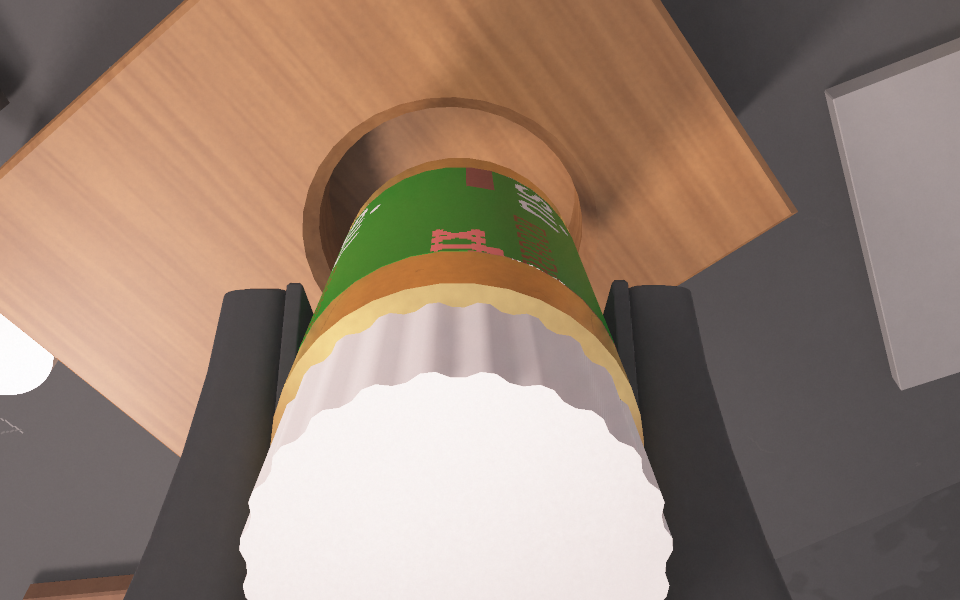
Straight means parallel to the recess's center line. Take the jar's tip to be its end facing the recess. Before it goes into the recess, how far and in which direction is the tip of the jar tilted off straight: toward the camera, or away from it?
12° away from the camera

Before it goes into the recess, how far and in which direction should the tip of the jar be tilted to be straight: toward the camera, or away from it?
12° toward the camera

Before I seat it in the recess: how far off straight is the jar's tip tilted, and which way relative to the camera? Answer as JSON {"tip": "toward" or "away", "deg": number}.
{"tip": "away", "deg": 12}

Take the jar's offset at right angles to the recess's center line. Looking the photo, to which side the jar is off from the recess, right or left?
Right

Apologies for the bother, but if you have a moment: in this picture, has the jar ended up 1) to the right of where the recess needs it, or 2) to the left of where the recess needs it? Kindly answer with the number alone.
1
